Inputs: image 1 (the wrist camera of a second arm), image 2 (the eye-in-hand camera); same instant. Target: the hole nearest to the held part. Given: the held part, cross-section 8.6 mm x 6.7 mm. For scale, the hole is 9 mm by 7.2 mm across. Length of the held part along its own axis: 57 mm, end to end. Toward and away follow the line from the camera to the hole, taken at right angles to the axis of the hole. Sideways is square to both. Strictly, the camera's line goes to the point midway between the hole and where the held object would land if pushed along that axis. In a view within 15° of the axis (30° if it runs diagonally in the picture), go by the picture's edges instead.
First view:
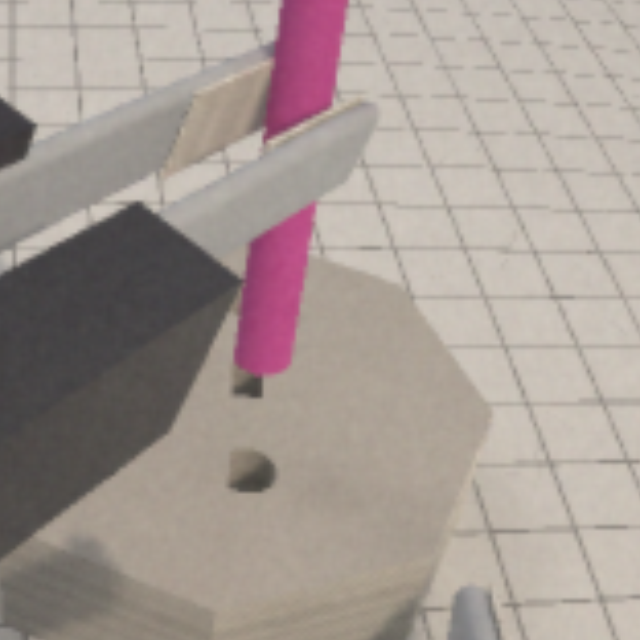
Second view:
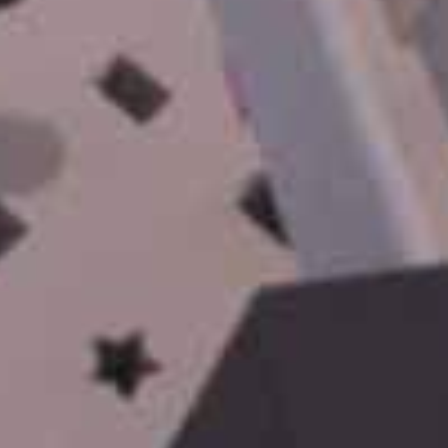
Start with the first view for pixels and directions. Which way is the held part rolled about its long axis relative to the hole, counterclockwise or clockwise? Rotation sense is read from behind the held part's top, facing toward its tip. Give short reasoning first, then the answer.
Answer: Across its tip, its midline runs from (243, 351) to (278, 367)
Matched to the hole, that would run from (240, 357) to (281, 361)
So it's rolled about 35° clockwise
Answer: clockwise

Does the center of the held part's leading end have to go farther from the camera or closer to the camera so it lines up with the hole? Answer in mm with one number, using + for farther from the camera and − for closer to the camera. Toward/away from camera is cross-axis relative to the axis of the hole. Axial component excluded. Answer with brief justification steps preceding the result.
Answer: The first view: tip at (260, 359), hole at (246, 470)
The second view: tip at (257, 87), hole at (278, 209)
Let g be the gap along the axis, d the offset away from the first view's camera, and s the offset to the right in the first view
s ≈ -0.4 mm
In the first view it looks 15.9 mm out along the axis: 0.7 g + 0.72 d = 15.9
In the second view it looks -4.9 mm across the axis (right is positive): -0.84 d + 0.54 s = -4.9
Solving: g = 17.0 mm, d = 5.6 mm
Answer: -5.6

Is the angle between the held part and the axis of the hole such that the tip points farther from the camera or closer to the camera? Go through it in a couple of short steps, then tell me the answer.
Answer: Tip at (260, 359)
50 mm back along its center line: (308, 30)
If it were straight, that would be at (306, 50)
The difference has a component of 22.4 px farther from the camera
At about 3.77 px/mm, that's 22.4 / 3.77 = 5.9 mm
Its top leans asin(5.9 / 50) = 7° that way, so its tip points closer to the camera
Answer: closer
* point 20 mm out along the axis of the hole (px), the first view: (262, 370)
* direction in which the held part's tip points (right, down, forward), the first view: [-0.09, 0.77, 0.63]
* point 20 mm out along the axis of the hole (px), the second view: (307, 109)
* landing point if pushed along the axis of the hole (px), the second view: (237, 173)
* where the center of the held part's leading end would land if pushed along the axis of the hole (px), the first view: (248, 444)

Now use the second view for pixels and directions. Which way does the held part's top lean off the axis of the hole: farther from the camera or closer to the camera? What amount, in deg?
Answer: farther, 4°

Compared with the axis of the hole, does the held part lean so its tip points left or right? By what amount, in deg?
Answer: right, 6°
